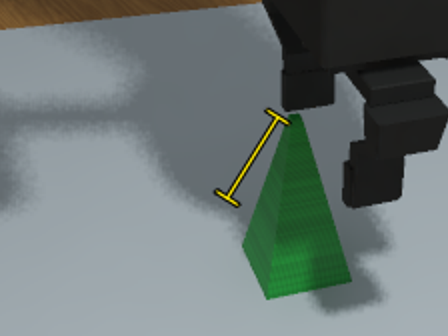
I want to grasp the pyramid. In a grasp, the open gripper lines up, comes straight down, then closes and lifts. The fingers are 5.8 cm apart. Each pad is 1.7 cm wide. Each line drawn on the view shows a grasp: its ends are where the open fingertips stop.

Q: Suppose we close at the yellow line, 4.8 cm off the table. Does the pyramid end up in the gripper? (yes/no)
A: no
